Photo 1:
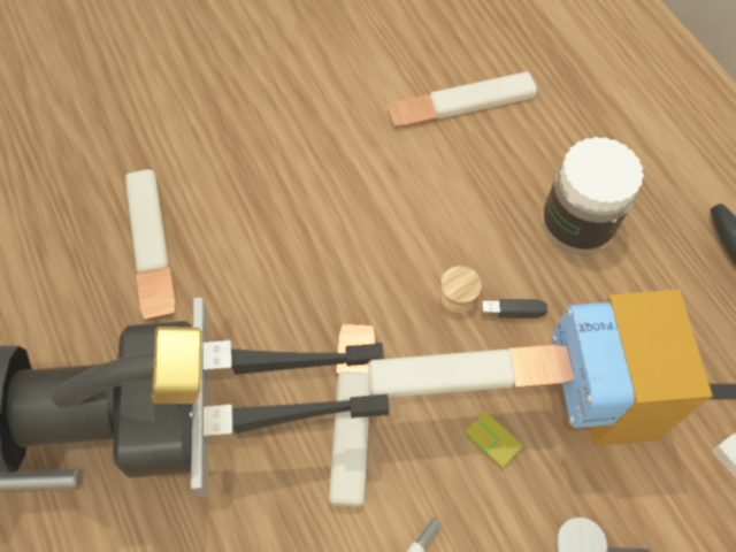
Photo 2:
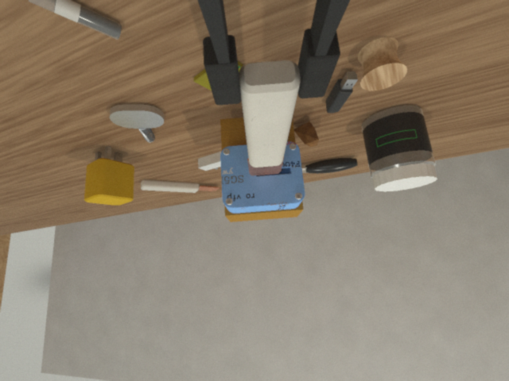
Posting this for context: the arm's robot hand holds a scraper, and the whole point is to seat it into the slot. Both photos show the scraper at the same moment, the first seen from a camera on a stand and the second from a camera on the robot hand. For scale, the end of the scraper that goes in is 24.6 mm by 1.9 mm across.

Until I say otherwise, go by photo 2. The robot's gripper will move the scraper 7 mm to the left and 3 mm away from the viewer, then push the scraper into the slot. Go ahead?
Not yet. That move goes the wrong way. Shift the scraper 7 mm to the right and 3 mm away from the viewer. Then slide it straight in.
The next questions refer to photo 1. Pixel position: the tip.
(570, 363)
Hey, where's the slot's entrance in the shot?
(567, 353)
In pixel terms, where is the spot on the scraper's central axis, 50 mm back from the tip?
(490, 369)
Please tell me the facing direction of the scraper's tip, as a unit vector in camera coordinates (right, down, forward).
[1.00, -0.08, 0.05]
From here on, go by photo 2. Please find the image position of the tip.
(264, 174)
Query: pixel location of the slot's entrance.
(273, 171)
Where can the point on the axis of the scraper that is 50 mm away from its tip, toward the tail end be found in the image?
(265, 150)
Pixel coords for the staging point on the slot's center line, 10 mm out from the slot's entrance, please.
(274, 167)
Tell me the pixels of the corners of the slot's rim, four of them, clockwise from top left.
(256, 169), (290, 167), (291, 173), (256, 175)
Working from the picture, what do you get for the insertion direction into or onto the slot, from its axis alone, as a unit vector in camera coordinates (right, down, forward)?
[0.02, 0.24, 0.97]
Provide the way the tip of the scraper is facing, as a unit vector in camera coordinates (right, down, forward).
[0.02, 0.24, 0.97]
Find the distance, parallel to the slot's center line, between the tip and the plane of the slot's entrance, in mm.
0 mm
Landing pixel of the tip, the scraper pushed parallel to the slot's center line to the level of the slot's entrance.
(264, 174)
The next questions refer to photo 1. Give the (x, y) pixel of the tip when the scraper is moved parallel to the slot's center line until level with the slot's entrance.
(570, 363)
